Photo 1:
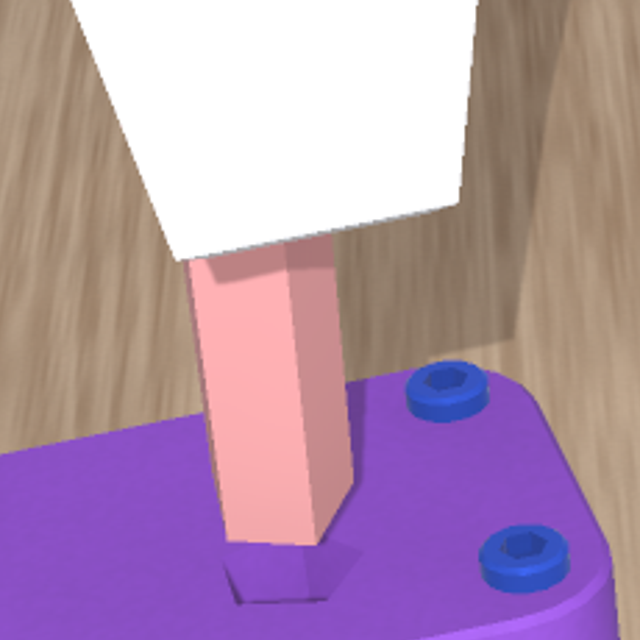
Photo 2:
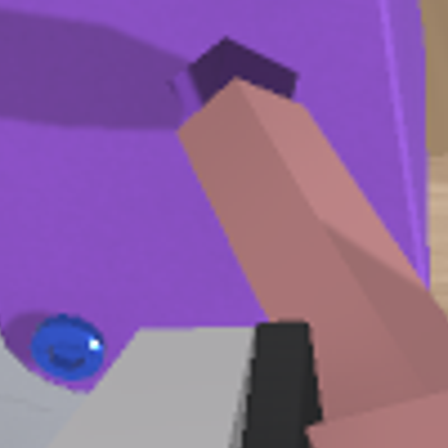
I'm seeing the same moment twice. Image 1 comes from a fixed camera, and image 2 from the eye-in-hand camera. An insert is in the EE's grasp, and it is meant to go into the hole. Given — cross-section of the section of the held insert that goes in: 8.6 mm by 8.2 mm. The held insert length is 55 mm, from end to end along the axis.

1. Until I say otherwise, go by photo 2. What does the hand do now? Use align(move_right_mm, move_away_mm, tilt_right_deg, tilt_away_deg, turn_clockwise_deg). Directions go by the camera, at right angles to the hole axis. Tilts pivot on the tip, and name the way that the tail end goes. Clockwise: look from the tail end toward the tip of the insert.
align(-0.9, 0.3, -18, 6, -2)
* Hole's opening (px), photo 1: (289, 568)
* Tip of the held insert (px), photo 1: (280, 497)
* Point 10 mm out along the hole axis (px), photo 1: (267, 427)
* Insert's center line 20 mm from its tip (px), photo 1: (253, 268)
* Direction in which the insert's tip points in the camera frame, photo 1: [0.07, 0.59, 0.80]
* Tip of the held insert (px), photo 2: (242, 135)
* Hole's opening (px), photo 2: (235, 96)
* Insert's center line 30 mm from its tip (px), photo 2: (392, 394)
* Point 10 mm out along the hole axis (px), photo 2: (221, 170)
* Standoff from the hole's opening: 5.6 mm
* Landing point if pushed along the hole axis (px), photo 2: (249, 95)
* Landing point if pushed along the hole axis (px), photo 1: (292, 576)

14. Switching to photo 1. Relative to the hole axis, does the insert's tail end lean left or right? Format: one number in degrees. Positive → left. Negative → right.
-1

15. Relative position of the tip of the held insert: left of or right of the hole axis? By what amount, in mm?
Right, 0.1 mm

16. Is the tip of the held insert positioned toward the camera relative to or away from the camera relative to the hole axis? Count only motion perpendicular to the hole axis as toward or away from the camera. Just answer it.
Toward
